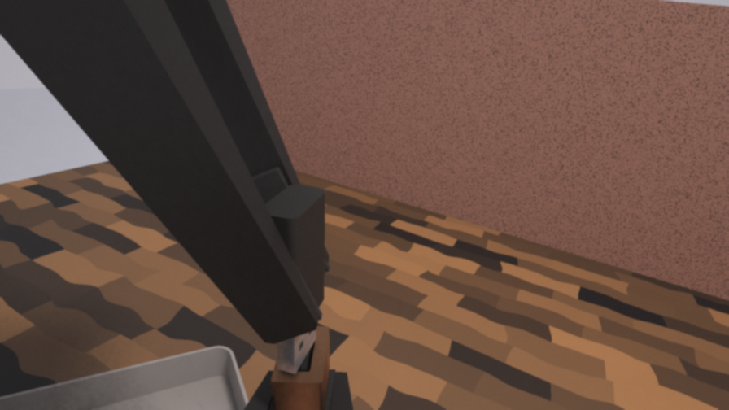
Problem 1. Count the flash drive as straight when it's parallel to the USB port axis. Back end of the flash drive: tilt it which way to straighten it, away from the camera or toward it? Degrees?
Away from the camera, 3°

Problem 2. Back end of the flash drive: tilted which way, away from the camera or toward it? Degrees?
Toward the camera, 3°

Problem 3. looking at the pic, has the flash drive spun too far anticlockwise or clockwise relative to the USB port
clockwise

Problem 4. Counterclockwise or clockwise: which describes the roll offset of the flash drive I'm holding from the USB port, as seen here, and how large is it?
Clockwise, 17°.

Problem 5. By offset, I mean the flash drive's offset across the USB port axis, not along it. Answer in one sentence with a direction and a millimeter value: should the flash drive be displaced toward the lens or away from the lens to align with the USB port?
It should be displaced 1.2 mm away from the lens.

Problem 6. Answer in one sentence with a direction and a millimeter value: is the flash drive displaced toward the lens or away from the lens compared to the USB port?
It is displaced 1.2 mm toward the lens.

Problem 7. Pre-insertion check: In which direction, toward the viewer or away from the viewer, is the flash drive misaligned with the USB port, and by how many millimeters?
Toward the viewer, 1.2 mm

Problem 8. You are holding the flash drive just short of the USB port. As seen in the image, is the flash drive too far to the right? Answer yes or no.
No

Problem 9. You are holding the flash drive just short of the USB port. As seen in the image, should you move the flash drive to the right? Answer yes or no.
Yes

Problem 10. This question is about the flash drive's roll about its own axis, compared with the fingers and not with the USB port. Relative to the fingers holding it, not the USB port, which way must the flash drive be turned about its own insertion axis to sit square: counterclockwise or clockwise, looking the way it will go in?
Counterclockwise

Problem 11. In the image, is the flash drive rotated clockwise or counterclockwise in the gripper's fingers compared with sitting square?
clockwise

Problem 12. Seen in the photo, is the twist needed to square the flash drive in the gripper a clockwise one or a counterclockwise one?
It's a counterclockwise twist.
